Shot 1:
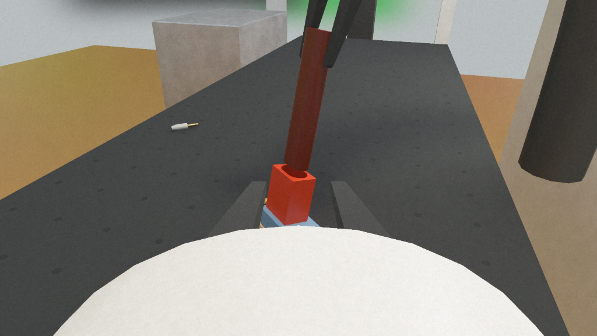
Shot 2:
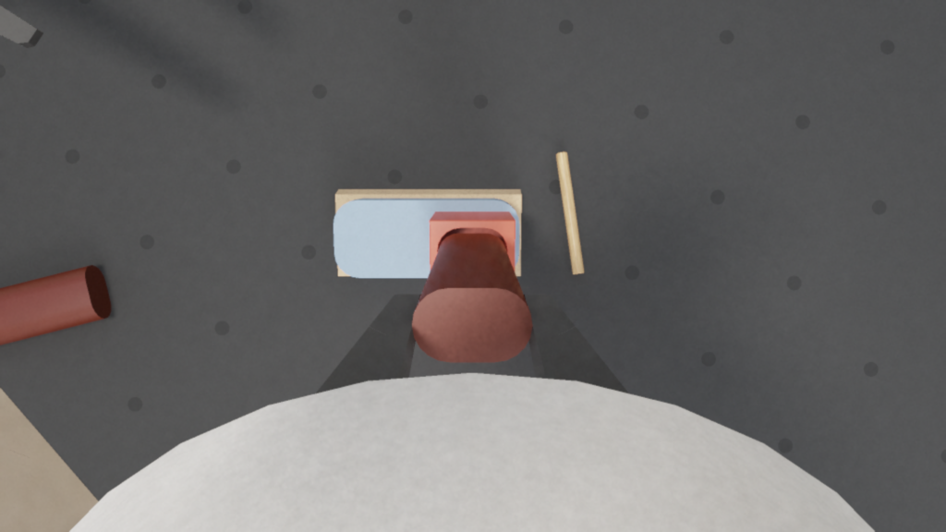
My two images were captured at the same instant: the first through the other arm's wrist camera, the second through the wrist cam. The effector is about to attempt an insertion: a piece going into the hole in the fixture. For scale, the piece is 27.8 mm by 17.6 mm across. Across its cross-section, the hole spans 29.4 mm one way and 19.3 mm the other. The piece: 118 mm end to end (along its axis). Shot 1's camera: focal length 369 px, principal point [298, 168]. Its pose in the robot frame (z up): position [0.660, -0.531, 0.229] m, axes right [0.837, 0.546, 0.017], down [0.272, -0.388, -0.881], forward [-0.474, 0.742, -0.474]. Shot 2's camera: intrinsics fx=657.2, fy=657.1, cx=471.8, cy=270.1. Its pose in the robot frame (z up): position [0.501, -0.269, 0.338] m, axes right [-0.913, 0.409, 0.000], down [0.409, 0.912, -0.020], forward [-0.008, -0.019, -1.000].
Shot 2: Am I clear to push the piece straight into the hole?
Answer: Yes. It's lined up and straight, so push it straight in.
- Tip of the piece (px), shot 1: [295, 164]
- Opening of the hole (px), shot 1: [294, 171]
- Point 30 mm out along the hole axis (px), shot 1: [299, 140]
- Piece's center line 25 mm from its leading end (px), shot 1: [300, 139]
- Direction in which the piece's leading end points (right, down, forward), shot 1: [-0.17, 0.91, 0.38]
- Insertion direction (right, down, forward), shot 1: [-0.18, 0.91, 0.37]
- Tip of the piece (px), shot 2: [472, 254]
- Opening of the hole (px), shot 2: [472, 250]
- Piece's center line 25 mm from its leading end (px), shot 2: [472, 263]
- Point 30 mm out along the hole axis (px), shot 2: [472, 262]
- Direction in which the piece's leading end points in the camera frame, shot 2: [0.00, -0.16, 0.99]
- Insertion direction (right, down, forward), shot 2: [0.00, -0.17, 0.99]
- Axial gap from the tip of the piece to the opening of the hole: 6.7 mm
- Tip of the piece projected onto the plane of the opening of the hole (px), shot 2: [472, 252]
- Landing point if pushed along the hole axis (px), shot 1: [294, 171]
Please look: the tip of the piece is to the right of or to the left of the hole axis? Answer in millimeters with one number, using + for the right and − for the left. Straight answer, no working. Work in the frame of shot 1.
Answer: 0.5
